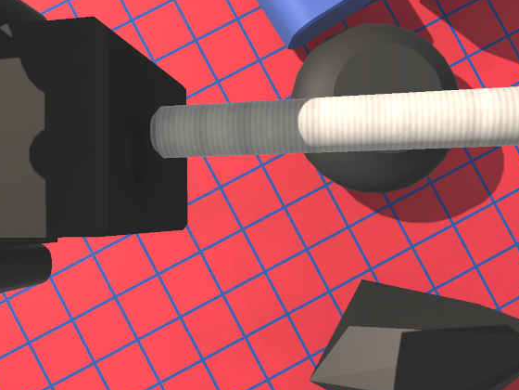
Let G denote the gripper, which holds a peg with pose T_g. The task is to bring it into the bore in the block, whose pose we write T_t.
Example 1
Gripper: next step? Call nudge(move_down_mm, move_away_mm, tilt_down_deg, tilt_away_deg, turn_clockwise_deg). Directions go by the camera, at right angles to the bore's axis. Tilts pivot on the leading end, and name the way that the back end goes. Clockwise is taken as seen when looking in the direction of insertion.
nudge(2.8, 0.4, 0, 0, 0)
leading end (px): (155, 132)
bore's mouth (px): (139, 158)
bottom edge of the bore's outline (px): (140, 184)
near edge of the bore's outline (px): (129, 159)
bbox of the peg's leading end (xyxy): [150, 115, 160, 149]
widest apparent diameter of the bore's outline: 53 px
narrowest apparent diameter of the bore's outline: 18 px
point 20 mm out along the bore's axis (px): (318, 151)
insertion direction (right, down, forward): [-0.98, 0.01, 0.22]
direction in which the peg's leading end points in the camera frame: [-0.98, 0.01, 0.22]
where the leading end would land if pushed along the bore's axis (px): (136, 133)
